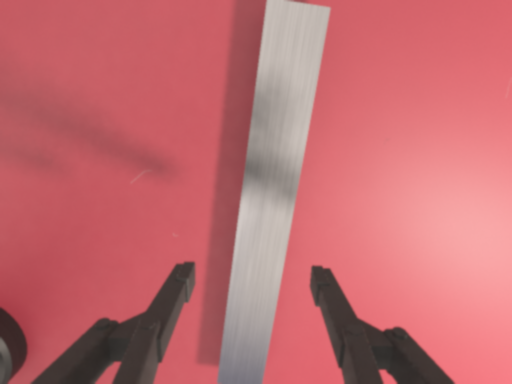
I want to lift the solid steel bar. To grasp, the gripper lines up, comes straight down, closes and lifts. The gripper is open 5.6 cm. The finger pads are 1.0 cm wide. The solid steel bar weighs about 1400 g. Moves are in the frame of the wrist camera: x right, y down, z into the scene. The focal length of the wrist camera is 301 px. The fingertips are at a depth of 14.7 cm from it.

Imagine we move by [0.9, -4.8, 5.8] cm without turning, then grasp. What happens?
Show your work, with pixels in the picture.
Open fingertips: [225, 179] and [307, 181]
Their height above the table: 1.0 cm
Way in: clear.
The fingers overlap it by 0.7 cm from their tips.
Width at the pads: 3.7 cm
Once gripped, the pads press on it about 5° from head-on.
Weight: about 1400 g
Center of mass: [263, 223], 3.2 cm horizontally from the middle of where it's gripped
That's more twist than the pads can resist.
Answer: It swings in the fingers, since they grip too far from its center of mass.

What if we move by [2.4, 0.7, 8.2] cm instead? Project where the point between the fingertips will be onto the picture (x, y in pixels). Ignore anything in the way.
[285, 253]

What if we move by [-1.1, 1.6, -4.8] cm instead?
[218, 362]
